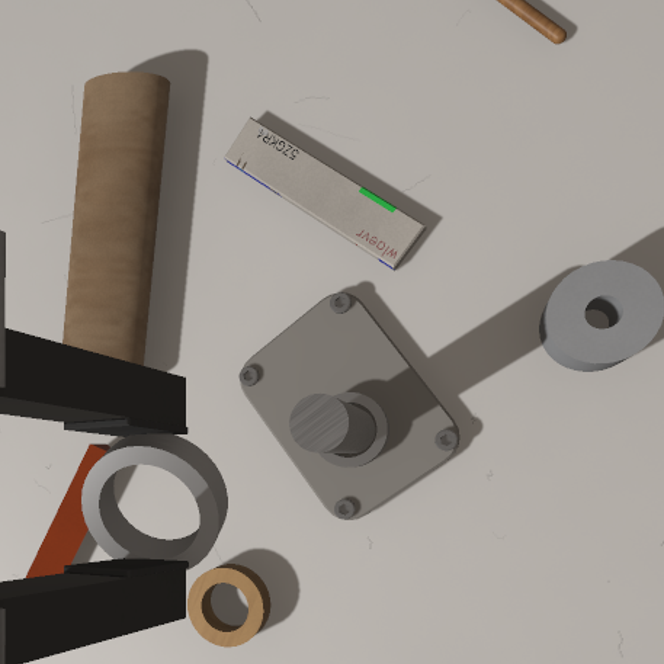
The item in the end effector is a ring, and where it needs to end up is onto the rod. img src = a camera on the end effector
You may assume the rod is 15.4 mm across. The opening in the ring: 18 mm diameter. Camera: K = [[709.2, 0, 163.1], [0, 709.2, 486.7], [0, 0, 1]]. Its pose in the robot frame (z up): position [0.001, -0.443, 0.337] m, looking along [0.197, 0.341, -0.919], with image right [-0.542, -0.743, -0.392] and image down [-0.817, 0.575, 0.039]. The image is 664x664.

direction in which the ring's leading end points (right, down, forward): [0.30, -0.42, 0.86]
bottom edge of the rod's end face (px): (318,452)

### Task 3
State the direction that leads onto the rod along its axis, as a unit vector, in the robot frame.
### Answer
[0.00, 0.00, -1.00]

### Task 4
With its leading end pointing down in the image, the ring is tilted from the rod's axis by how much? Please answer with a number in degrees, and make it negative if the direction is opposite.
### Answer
-23
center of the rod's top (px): (318,423)

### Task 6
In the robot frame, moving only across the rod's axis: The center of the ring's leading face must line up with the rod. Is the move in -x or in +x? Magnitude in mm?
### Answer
+x, 4.1 mm

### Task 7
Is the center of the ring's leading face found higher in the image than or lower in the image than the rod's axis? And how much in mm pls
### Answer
lower, 15.6 mm

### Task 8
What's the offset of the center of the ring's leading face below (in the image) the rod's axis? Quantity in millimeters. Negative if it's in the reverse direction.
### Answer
15.6
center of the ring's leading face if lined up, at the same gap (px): (239,404)

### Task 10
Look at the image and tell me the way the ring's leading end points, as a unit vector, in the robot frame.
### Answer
[0.35, -0.17, -0.92]
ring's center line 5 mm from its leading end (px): (152,507)
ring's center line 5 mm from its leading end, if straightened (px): (149,496)

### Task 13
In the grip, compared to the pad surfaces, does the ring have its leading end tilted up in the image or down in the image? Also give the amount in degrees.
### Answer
up, 26 degrees
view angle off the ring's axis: 32 degrees
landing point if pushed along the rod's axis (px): (264,482)
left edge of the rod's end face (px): (289,423)
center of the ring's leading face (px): (161,495)
